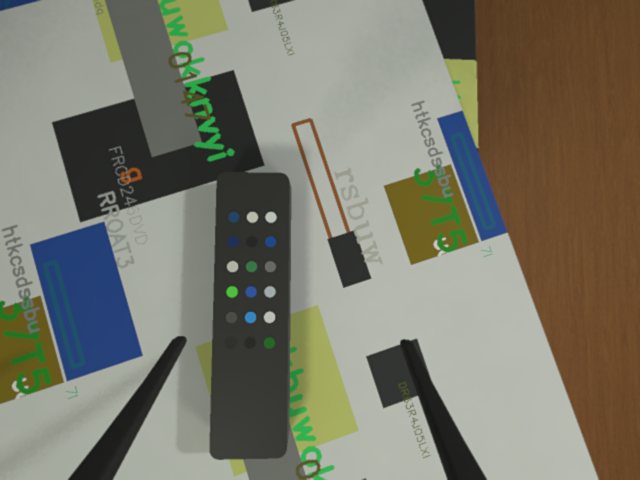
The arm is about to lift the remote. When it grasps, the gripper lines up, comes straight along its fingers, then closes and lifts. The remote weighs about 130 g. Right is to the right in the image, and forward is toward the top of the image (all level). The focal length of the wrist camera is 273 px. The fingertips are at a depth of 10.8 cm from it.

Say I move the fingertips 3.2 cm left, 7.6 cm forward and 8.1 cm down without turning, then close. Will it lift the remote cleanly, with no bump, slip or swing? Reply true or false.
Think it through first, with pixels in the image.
Open fingertips: (196, 194) and (316, 198)
Their height above the table: 0.5 cm
Way in: clear.
The fingers overlap it by 1.7 cm from their tips.
Width at the pads: 4.7 cm
Once gripped, the pads press on it head-on.
Weight: about 130 g
Center of mass: (253, 308)
The pads can hold that.
Answer: true

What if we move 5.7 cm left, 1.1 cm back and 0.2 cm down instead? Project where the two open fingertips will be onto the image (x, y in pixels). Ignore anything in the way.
(38, 367) and (257, 370)

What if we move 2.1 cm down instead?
(207, 325) and (385, 328)
